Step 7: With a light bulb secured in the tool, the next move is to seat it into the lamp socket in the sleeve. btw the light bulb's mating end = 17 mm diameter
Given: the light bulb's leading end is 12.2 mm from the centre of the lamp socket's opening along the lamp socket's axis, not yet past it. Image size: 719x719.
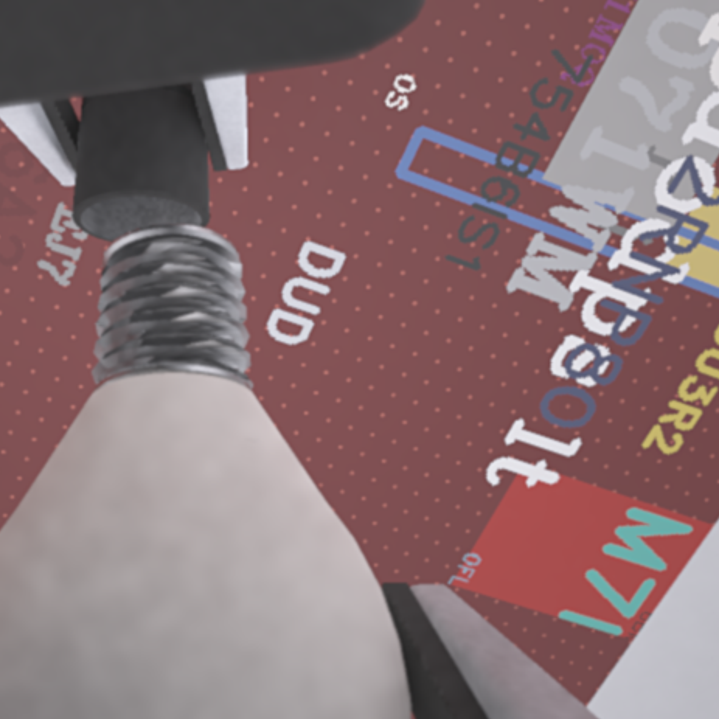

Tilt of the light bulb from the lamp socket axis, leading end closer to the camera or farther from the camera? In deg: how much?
farther, 11°
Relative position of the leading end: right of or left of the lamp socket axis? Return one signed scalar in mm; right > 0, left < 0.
+4
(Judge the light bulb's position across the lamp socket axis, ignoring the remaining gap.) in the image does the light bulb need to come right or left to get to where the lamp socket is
left
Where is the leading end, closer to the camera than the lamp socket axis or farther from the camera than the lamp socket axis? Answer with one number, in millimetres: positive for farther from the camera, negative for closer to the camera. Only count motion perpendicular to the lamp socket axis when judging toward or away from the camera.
-18
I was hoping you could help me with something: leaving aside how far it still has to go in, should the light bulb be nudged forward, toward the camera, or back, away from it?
back
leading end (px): [171, 258]
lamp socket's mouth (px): [141, 221]
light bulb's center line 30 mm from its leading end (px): [173, 553]
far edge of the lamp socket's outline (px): [141, 243]
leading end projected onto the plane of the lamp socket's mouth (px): [171, 168]
